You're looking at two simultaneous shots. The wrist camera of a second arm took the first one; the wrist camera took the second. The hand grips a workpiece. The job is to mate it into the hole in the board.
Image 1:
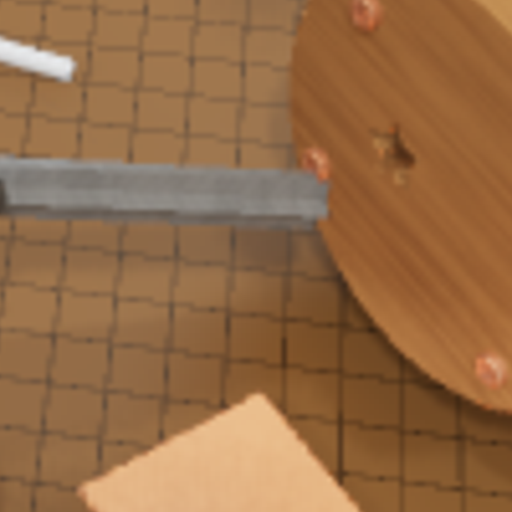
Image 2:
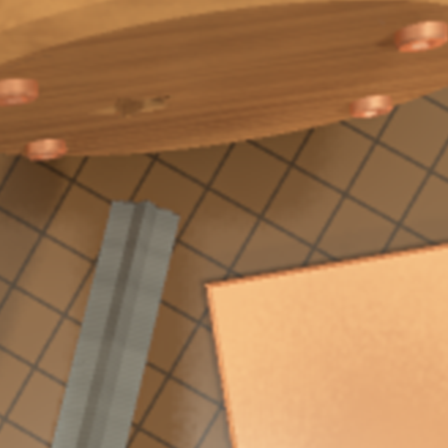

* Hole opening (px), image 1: x=393, y=155
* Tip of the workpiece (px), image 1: x=320, y=200
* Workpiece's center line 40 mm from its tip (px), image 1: x=29, y=187
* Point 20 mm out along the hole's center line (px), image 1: x=264, y=211
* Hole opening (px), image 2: x=135, y=106
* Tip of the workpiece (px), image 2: x=146, y=208
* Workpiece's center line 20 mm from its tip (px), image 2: x=104, y=381
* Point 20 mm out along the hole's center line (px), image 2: x=157, y=292
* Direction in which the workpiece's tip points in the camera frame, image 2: [0.24, -0.95, 0.22]
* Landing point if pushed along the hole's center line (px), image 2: x=135, y=113
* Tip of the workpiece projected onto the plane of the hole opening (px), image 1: x=386, y=170
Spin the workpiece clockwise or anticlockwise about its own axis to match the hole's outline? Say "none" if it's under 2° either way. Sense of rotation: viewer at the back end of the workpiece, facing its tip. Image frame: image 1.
Anticlockwise
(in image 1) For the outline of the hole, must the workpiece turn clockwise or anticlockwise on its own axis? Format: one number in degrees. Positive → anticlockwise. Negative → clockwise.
+21
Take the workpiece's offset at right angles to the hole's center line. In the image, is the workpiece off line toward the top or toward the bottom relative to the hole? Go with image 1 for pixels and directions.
Toward the bottom
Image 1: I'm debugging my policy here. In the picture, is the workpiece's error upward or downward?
Downward
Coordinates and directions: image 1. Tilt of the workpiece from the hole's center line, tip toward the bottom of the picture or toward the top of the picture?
Down
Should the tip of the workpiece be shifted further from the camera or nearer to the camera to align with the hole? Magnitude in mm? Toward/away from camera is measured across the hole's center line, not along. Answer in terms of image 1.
Nearer, 3 mm
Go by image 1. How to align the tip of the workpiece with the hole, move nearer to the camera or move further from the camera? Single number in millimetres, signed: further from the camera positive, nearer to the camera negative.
-3
